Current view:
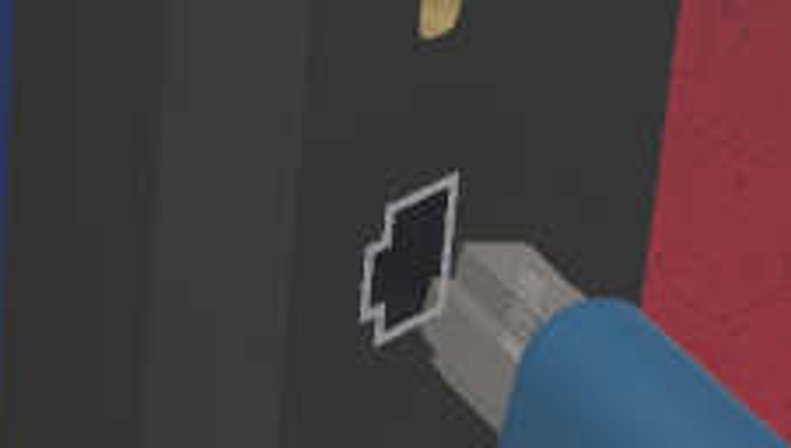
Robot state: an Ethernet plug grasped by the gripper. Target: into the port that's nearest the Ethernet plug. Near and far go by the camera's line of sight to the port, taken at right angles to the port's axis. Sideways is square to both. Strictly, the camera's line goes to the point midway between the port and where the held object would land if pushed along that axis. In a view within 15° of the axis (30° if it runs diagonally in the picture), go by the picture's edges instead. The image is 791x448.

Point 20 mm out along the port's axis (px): (592, 362)

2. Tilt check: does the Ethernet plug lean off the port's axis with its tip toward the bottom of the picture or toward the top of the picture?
Up

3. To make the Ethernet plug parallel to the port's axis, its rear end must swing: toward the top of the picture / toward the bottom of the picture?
Up
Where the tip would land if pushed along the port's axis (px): (410, 262)
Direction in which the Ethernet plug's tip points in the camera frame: [-0.40, -0.30, 0.87]
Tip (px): (477, 302)
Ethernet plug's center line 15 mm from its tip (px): (570, 394)

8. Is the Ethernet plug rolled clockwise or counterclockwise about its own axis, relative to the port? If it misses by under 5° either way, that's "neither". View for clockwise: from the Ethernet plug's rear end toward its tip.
Clockwise

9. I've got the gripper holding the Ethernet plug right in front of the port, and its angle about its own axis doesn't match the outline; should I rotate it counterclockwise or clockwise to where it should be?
Rotate it 11° counterclockwise.
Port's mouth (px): (416, 259)

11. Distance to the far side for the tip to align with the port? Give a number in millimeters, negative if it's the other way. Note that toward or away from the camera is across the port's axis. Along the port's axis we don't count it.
1

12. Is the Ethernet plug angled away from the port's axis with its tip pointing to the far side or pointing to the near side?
Far side
